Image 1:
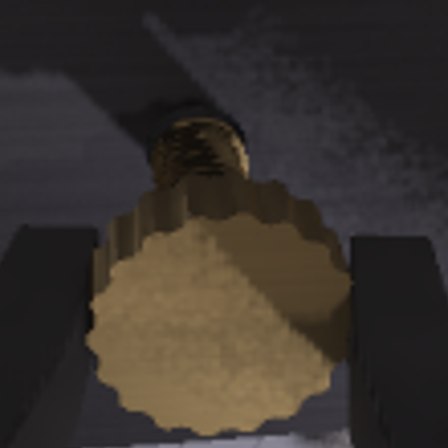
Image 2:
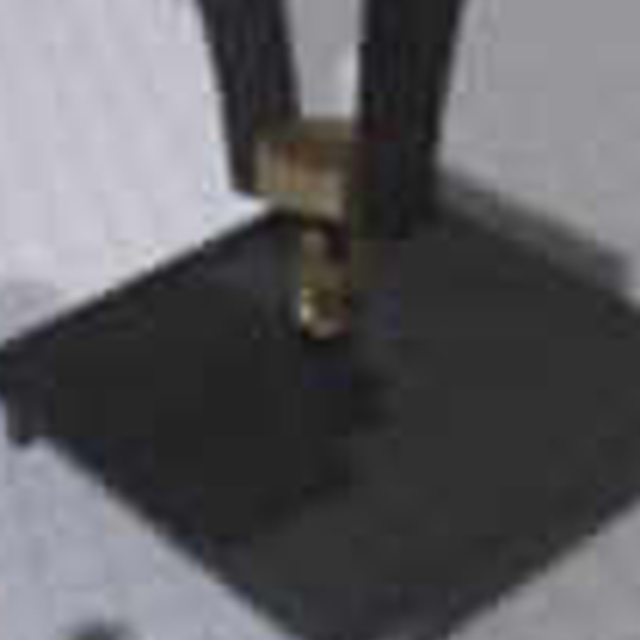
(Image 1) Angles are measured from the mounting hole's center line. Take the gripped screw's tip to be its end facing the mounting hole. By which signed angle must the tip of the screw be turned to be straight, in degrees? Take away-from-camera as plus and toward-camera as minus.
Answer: -9°
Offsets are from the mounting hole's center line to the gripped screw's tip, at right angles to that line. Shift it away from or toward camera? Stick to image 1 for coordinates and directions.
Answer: Away
